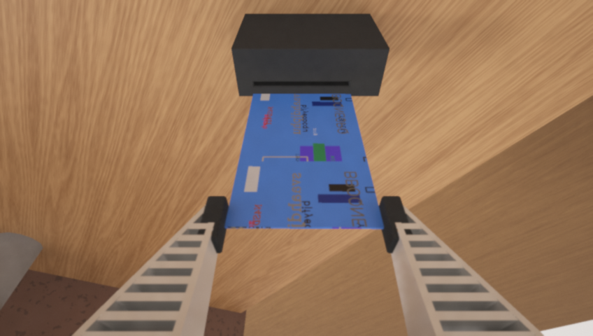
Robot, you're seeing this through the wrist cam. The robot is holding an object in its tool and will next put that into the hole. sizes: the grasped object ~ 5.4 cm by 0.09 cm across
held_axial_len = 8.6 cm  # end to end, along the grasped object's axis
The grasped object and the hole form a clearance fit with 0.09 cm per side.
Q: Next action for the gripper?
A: It's lined up and straight, so guide it straight in.
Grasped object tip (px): [301, 94]
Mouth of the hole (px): [301, 84]
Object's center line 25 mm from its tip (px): [302, 121]
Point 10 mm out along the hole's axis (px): [301, 93]
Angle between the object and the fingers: 0°
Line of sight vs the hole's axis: 29°
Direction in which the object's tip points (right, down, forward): [0.00, -0.71, 0.70]
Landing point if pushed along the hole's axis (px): [301, 84]
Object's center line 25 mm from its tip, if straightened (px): [302, 121]
